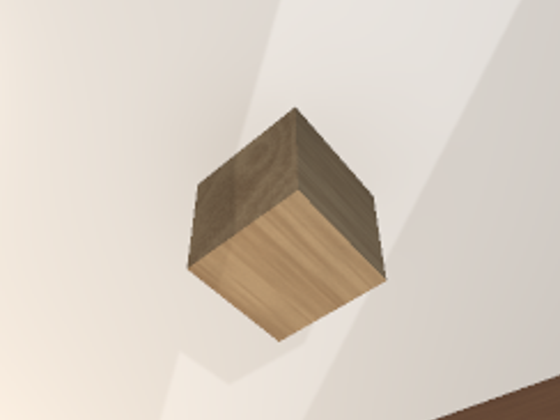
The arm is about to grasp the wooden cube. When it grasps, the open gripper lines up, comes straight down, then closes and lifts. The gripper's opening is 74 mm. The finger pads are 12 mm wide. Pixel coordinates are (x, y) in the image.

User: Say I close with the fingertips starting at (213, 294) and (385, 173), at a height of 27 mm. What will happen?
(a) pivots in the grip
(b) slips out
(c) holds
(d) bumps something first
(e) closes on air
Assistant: c
